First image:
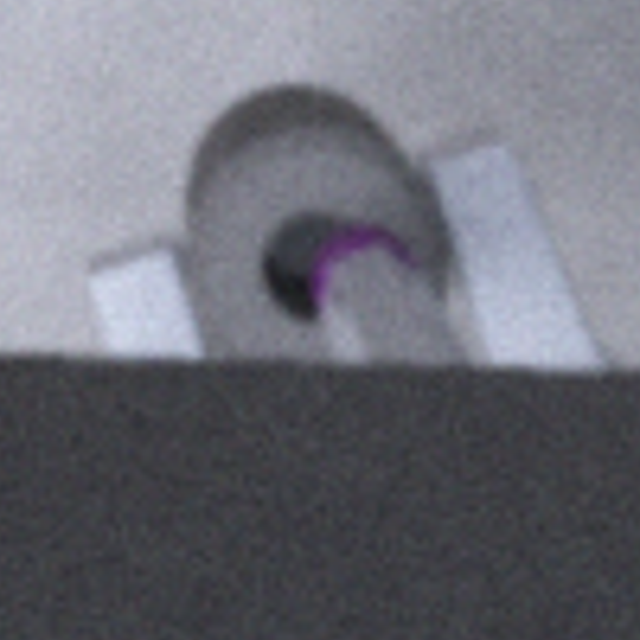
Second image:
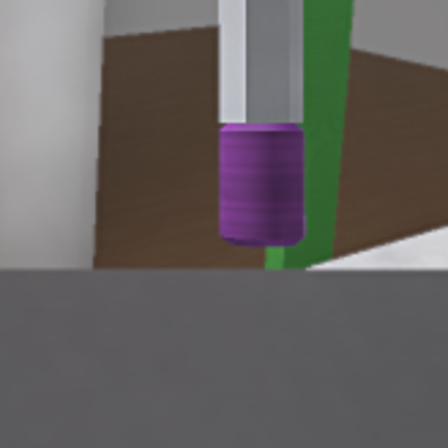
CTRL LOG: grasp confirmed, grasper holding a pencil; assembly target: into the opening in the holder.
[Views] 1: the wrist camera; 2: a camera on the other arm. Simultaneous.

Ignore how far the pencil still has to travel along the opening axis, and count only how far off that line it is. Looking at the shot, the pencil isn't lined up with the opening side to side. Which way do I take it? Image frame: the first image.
Left

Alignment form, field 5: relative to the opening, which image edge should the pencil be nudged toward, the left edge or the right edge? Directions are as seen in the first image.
Left edge

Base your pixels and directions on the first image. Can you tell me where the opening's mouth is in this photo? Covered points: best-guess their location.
(317, 267)

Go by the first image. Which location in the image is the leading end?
(363, 275)

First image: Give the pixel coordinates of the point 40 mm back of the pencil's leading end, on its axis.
(392, 341)

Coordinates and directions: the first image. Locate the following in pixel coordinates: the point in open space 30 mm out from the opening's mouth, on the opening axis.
(332, 312)

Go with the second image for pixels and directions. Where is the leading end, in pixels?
(262, 243)

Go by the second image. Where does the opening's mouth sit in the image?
(227, 287)

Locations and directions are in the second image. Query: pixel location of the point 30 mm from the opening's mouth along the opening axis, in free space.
(226, 46)

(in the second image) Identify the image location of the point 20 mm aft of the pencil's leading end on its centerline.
(261, 81)

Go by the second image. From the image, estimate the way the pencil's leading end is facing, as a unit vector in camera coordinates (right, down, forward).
[0.00, 1.00, -0.04]

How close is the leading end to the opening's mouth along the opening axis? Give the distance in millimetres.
5.6 mm

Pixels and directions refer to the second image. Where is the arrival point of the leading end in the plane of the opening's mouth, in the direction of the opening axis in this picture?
(262, 289)

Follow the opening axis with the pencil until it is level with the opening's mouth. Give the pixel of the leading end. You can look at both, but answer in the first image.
(360, 267)
